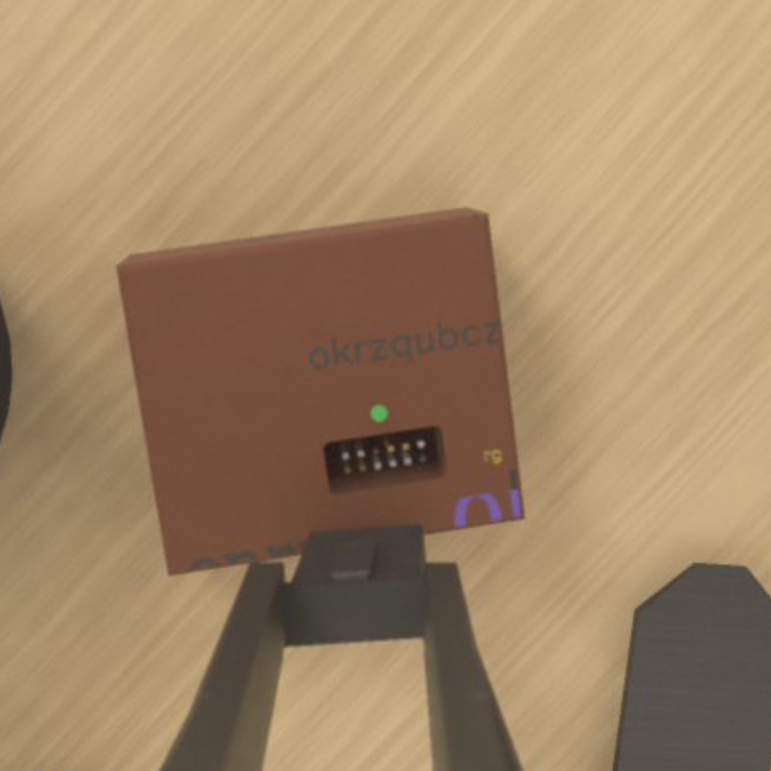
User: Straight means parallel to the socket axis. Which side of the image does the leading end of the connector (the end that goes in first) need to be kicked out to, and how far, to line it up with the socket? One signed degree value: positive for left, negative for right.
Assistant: 8°
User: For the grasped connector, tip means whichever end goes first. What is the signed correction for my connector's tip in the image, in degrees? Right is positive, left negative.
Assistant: -8°
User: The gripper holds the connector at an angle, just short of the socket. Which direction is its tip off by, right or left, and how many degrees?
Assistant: Right, 8 degrees
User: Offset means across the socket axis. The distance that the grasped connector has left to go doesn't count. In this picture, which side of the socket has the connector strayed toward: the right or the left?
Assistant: It has strayed toward the left.
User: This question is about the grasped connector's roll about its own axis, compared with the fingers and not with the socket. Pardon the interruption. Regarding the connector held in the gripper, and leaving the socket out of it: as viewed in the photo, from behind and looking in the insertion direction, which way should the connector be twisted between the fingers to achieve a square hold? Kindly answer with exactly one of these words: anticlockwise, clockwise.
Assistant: clockwise
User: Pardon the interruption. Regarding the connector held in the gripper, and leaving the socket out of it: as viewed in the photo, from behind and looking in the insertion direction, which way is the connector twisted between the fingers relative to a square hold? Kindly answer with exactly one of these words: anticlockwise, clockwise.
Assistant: anticlockwise
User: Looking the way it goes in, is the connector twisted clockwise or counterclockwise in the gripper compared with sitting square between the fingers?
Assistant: It's twisted counterclockwise in the gripper.
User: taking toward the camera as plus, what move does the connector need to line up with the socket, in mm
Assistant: +10.5 mm
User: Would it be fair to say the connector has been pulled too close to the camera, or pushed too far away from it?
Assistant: pushed
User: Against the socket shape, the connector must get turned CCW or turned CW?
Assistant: CCW
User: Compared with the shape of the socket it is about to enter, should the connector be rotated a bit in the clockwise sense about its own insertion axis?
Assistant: No
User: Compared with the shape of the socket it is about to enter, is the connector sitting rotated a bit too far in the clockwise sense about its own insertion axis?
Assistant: Yes
